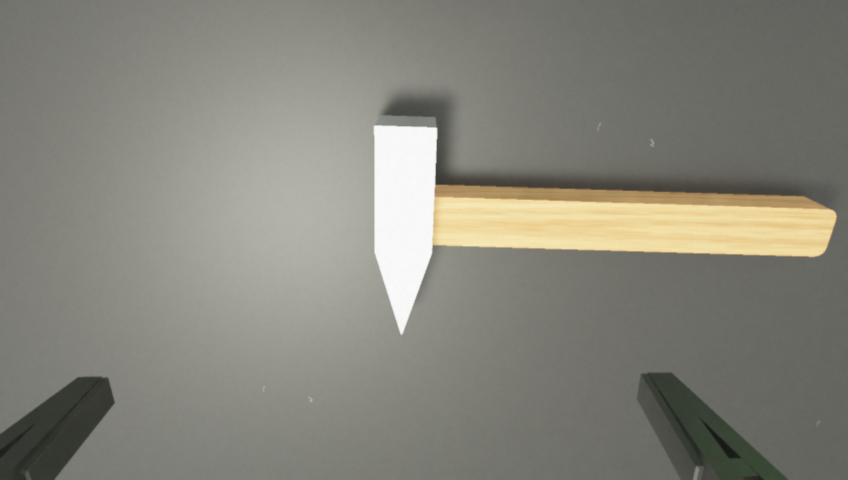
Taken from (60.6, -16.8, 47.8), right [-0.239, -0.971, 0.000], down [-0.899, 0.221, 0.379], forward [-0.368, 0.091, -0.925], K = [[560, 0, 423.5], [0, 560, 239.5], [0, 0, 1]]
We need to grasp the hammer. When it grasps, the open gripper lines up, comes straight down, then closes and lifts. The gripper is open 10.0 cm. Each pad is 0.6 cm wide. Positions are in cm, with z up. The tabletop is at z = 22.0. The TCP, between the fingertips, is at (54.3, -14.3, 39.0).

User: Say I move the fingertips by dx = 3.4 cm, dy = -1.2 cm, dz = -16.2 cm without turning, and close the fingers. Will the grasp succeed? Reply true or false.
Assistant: false
